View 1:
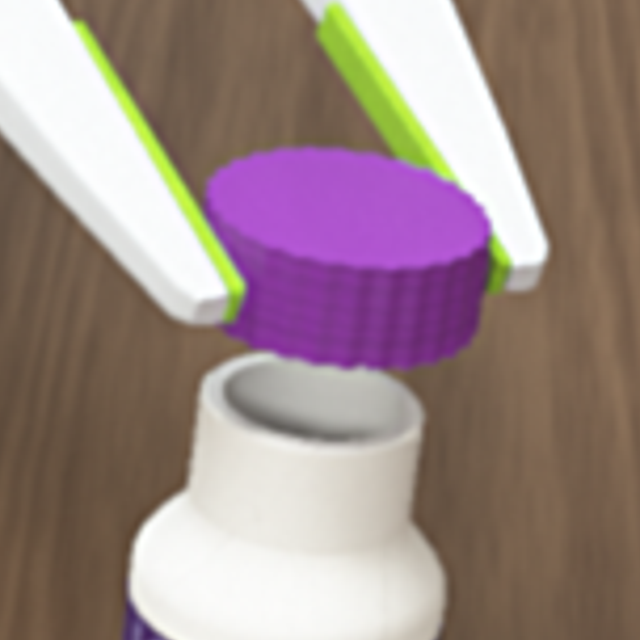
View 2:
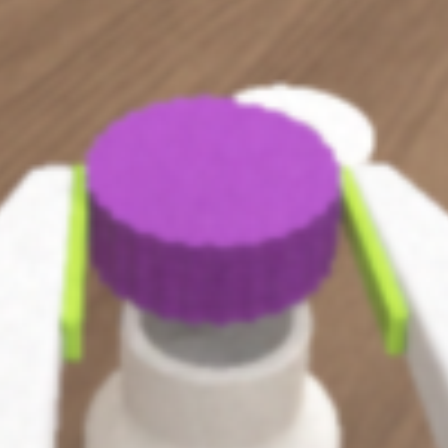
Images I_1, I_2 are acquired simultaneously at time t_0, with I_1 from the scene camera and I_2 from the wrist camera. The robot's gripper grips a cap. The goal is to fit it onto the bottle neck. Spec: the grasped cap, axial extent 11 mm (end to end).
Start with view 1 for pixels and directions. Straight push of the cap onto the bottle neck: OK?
Not yet. Move the cap 1.0 mm left. Then push it straight on.
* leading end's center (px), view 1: x=336, y=307
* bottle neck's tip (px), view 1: x=313, y=399
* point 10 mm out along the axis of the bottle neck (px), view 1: x=325, y=310
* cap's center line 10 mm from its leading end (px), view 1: x=348, y=216
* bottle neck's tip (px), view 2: x=216, y=316
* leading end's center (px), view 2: x=211, y=244
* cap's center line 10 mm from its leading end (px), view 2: x=213, y=174
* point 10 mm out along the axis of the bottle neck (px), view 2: x=218, y=251
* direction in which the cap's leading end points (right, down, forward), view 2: [0.00, 0.91, 0.42]
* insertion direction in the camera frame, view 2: [0.00, 0.91, 0.42]
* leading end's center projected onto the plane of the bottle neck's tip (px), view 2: x=209, y=312
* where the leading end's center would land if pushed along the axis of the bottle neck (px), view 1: x=323, y=401
